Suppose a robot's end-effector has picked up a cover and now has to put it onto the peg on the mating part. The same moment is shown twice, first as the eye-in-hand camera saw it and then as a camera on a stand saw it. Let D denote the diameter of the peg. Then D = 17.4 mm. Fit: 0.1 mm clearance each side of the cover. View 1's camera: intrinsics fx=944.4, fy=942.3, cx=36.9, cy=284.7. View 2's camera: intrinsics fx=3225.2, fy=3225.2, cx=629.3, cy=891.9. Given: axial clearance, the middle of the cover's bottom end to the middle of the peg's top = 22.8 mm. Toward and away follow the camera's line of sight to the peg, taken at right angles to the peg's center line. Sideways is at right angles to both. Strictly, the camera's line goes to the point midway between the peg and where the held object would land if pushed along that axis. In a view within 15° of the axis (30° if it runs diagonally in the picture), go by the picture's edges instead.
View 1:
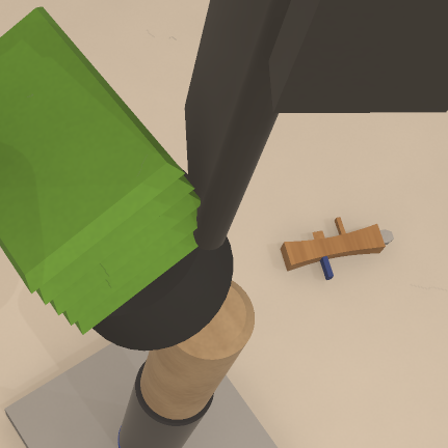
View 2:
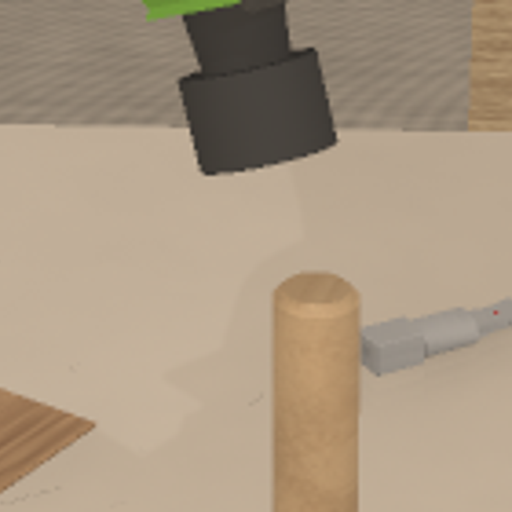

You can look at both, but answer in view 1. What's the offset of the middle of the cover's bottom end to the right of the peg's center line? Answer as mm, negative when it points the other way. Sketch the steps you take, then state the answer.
Bottom at (152, 273), peg at (210, 312)
Gap along the axis ≈ 22.8 mm
Pushed straight on, it lands at (141, 315)
Its miss has a component of 63.5 px to the left
Scale that way ≈ 5.35 px/mm
Offset = 63.5 / 5.35 = 11.9 mm
Answer: -11.9

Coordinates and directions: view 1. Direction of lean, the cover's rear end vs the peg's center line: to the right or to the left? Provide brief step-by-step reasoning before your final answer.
Bottom at (152, 273)
30 mm back along its center line: (86, 197)
If it were straight, that would be at (173, 196)
The difference has a component of 81.9 px to the left
At about 7.23 px/mm, that's 81.9 / 7.23 = 11.3 mm
Its rear end leans asin(11.3 / 30) = 22° that way, so its bottom points to the right
Answer: Left

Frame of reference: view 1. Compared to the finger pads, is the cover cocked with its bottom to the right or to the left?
Right

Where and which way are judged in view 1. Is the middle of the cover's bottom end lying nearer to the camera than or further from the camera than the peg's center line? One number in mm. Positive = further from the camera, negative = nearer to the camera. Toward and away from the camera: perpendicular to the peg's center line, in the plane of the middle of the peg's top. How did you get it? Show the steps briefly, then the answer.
View 1: bottom at (152, 273), peg at (210, 312)
View 2: bottom at (269, 157), peg at (316, 287)
Let g be the gap along the axis, d the offset away from view 1's camera, and s the offset to the right in view 1
s ≈ -11.9 mm
In view 1 it looks 1.9 mm out along the axis: 0.34 g + 0.93 d + 0.09 s = 1.9
In view 2 it looks 24.4 mm out along the axis: 0.88 g + 0.17 d - 0.44 s = 24.4
Solving: g = 22.8 mm, d = -5.1 mm
Answer: -5.1

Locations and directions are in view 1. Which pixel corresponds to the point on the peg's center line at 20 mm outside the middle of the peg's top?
(228, 275)

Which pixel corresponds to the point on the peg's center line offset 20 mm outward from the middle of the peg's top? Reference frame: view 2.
(316, 193)

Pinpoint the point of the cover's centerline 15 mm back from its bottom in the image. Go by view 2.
(250, 79)

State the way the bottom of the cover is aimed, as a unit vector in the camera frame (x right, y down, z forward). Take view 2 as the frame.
[0.20, 0.92, 0.35]

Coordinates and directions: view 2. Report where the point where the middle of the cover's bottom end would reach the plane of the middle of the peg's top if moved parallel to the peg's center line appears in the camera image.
(269, 264)

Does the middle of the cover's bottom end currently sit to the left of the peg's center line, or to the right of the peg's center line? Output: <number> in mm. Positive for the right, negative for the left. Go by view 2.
-9.0

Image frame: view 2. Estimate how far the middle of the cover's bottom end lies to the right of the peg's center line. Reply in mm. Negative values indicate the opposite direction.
-9.0

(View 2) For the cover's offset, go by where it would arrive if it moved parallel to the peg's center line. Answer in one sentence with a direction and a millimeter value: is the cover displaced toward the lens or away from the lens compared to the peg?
It is displaced 9.3 mm away from the lens.

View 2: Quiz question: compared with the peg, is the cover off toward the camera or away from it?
Away from it
